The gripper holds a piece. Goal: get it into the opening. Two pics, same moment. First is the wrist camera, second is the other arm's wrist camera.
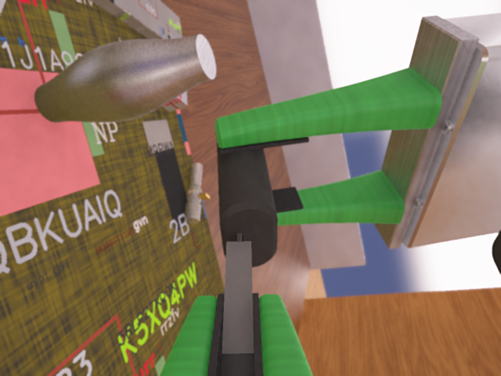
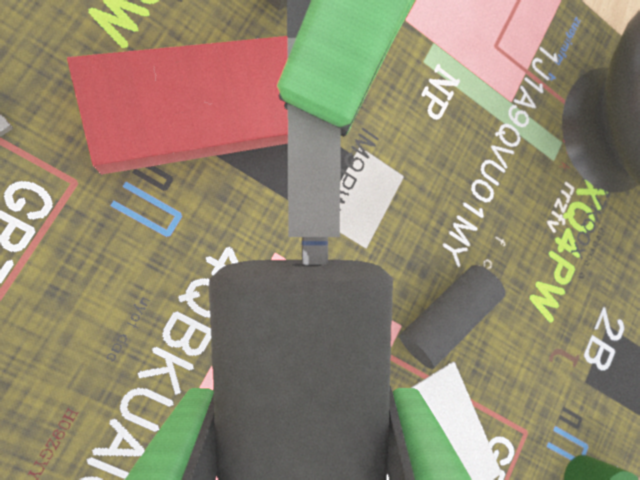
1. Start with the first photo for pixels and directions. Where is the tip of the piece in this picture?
(239, 237)

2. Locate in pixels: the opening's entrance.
(239, 240)

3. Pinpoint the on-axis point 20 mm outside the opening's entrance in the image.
(245, 302)

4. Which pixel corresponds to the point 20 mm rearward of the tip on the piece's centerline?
(239, 300)

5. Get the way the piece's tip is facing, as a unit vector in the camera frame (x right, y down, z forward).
[-0.02, -0.67, 0.74]

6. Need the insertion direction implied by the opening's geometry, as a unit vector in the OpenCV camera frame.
[-0.09, -0.67, 0.74]

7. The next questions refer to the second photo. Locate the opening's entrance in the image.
(306, 264)

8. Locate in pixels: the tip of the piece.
(314, 263)

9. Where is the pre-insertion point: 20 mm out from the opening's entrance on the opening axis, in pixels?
(306, 141)

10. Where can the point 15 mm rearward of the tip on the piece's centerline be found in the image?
(314, 172)

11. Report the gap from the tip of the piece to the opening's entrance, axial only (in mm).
0

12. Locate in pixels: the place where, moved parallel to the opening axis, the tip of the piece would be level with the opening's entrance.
(314, 264)

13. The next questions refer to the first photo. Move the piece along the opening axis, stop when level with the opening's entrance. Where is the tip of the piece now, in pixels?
(239, 237)

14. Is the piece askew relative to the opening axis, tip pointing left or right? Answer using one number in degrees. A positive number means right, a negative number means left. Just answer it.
+4.2

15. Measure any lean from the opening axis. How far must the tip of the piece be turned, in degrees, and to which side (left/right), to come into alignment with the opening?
4.2 degrees, left

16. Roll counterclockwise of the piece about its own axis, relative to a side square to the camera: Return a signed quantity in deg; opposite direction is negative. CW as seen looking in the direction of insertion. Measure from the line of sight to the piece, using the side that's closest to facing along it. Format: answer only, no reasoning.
+2.1

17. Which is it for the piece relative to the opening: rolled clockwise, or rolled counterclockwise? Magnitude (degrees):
1.4° clockwise

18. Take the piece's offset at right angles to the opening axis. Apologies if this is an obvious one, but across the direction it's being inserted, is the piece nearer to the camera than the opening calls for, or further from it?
nearer

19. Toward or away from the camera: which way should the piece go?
Away from the camera

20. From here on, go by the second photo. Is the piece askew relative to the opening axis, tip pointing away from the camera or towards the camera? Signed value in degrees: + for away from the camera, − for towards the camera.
-4.2
